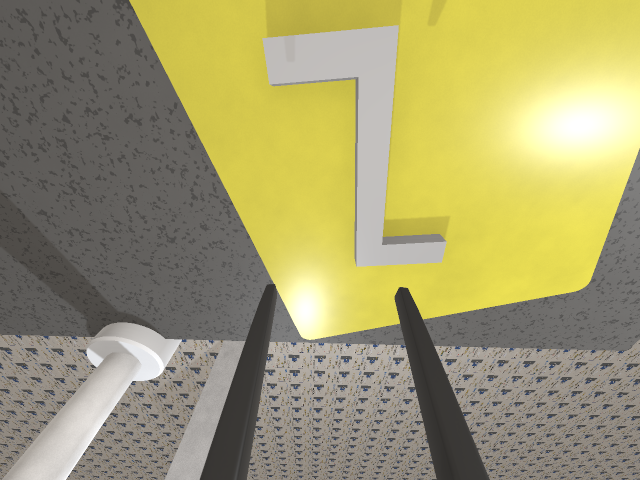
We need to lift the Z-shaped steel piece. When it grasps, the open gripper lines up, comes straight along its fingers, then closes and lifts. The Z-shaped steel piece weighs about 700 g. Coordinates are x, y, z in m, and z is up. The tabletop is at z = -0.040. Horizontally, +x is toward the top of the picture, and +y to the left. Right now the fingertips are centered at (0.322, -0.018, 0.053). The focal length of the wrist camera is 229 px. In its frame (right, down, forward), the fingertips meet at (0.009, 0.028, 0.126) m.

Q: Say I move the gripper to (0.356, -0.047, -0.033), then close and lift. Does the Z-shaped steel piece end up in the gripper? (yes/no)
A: yes

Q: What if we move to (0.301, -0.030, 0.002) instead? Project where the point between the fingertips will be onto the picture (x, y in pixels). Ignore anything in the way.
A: (346, 265)

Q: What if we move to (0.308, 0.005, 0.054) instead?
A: (294, 310)

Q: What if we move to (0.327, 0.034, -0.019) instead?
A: (267, 223)

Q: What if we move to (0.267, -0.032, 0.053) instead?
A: (353, 352)
